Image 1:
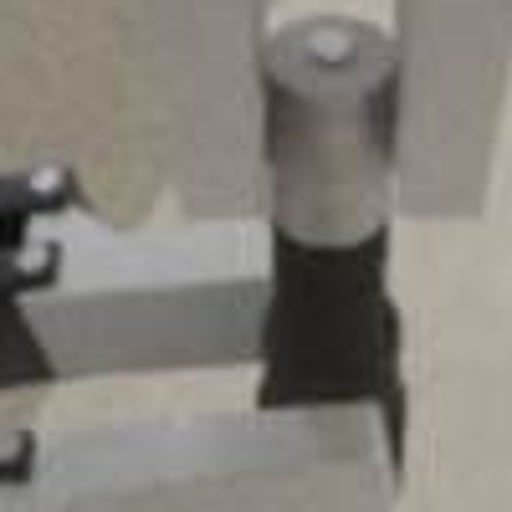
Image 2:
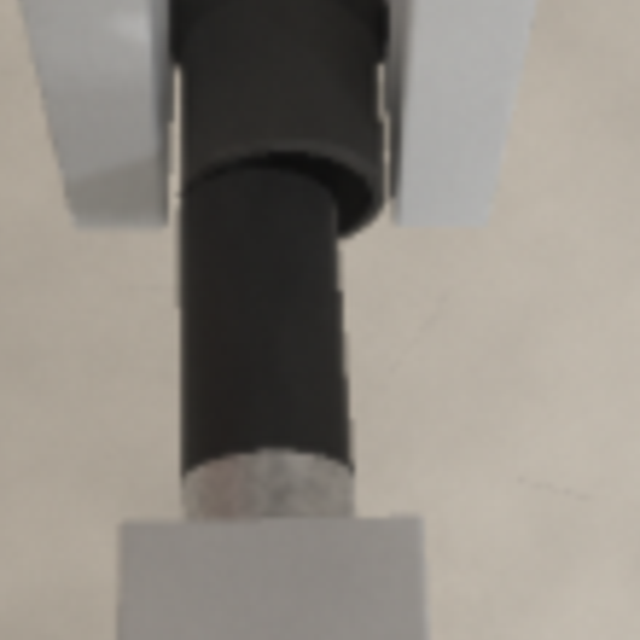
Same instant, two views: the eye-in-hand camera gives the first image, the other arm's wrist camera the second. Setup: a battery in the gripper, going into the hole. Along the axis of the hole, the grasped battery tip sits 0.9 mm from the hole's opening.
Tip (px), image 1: (329, 336)
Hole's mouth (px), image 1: (331, 325)
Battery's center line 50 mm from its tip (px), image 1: (331, 53)
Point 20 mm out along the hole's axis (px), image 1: (330, 230)
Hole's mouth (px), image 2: (283, 201)
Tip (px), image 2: (256, 208)
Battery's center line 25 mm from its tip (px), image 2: (267, 464)
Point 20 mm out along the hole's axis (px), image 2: (288, 400)
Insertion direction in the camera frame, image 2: [-0.03, -0.87, 0.49]
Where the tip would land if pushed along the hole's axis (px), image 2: (256, 200)
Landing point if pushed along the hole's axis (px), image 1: (329, 340)

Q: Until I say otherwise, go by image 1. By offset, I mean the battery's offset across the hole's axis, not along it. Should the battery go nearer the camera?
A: No

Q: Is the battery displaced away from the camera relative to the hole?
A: No

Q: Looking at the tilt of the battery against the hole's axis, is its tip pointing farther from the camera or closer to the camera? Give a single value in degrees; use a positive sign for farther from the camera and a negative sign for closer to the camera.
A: -1

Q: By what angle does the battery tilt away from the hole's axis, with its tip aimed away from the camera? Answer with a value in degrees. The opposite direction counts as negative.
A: -1

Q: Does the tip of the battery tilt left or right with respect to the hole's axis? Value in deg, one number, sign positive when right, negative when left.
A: -1
